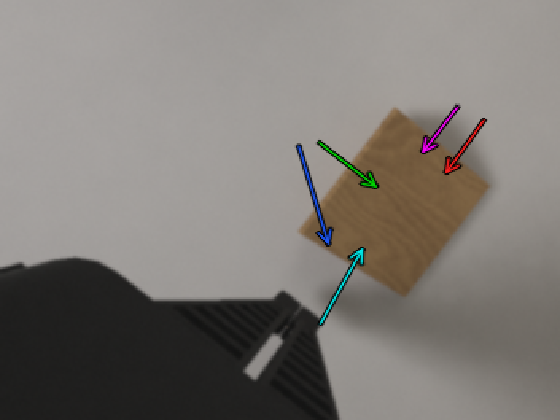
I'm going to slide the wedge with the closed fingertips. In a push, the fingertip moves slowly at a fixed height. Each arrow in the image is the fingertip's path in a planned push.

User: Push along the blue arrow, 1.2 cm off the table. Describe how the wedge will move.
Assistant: It slides, and turns counterclockwise by about 30° (seen from above).
